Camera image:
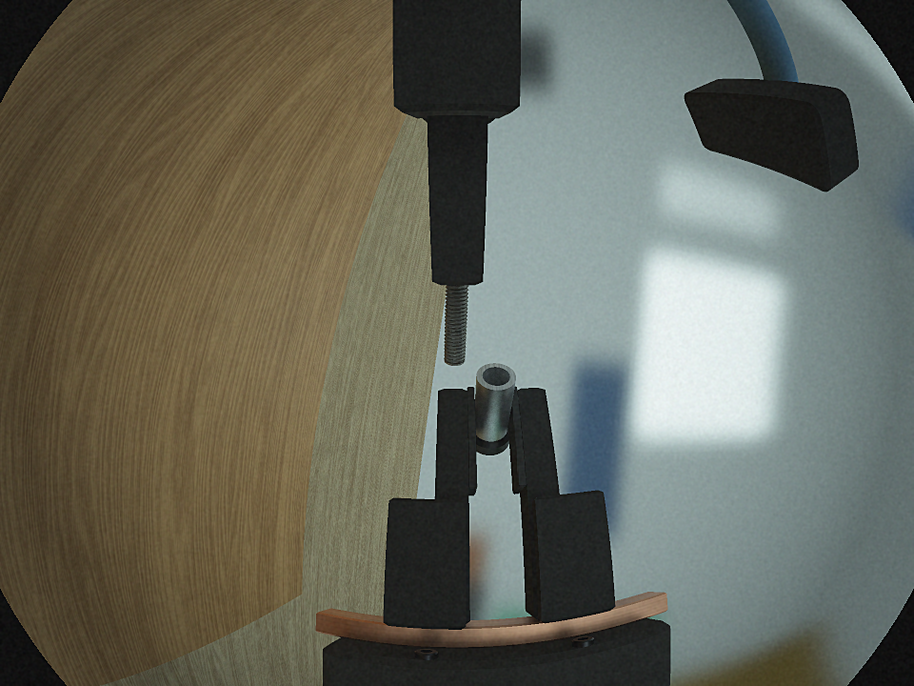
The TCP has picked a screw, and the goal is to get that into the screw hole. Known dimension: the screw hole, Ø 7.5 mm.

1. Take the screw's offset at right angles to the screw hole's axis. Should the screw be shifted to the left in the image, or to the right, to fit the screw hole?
It should be shifted to the right.
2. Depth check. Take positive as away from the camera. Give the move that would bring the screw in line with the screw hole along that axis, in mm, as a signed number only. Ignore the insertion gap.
-4
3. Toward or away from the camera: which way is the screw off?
Away from the camera
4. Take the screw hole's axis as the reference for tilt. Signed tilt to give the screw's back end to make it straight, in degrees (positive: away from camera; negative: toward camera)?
-11°
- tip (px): [454, 361]
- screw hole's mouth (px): [496, 376]
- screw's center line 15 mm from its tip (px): [456, 309]
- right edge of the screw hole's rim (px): [510, 376]
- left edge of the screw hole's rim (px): [482, 375]
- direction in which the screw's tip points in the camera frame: [-0.03, 0.90, 0.43]
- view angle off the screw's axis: 62 deg
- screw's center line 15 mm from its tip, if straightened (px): [454, 314]
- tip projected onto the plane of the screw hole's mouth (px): [454, 364]
